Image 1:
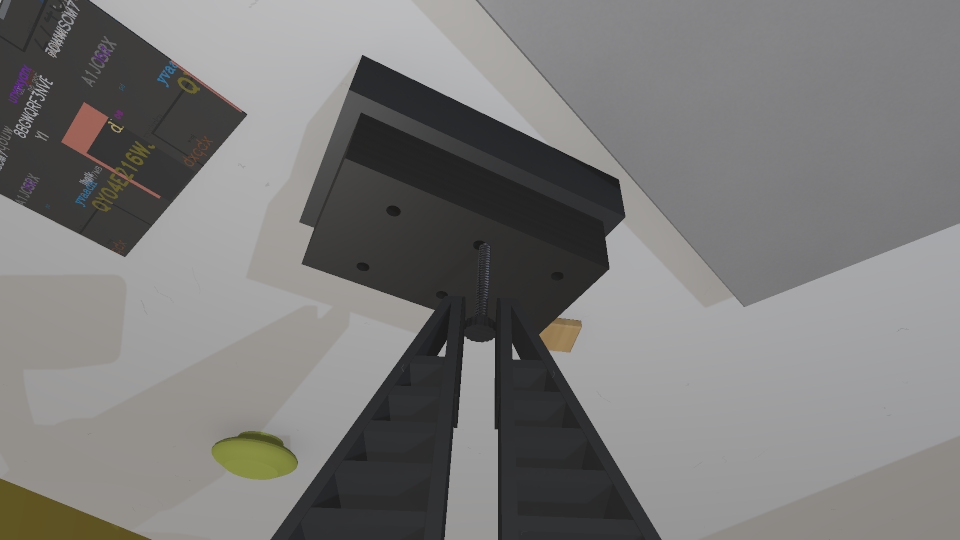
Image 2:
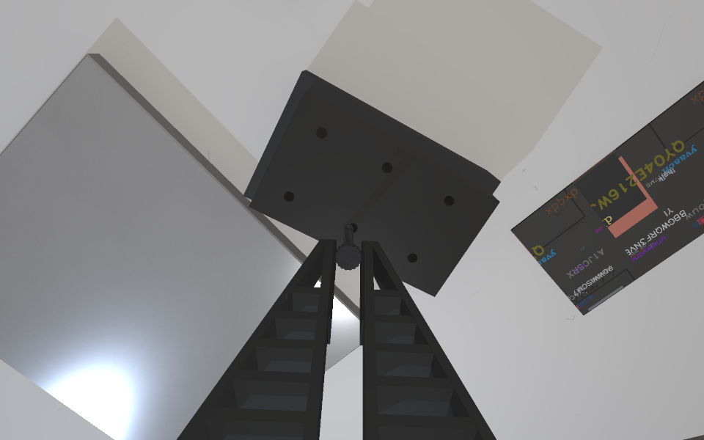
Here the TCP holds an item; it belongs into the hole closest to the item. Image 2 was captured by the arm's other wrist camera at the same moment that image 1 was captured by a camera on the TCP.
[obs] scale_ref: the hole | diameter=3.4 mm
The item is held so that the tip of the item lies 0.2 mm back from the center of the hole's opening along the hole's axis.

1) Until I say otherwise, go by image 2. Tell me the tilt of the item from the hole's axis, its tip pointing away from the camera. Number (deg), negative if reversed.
3
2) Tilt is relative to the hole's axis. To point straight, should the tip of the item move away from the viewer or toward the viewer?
toward
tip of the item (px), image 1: (485, 246)
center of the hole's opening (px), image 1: (479, 245)
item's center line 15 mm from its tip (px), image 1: (482, 296)
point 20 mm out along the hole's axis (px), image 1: (475, 310)
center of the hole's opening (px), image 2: (352, 228)
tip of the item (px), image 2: (348, 227)
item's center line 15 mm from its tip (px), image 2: (348, 244)
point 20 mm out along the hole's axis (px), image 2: (353, 254)
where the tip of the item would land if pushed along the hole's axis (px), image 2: (348, 227)
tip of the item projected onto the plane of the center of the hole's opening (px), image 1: (485, 246)
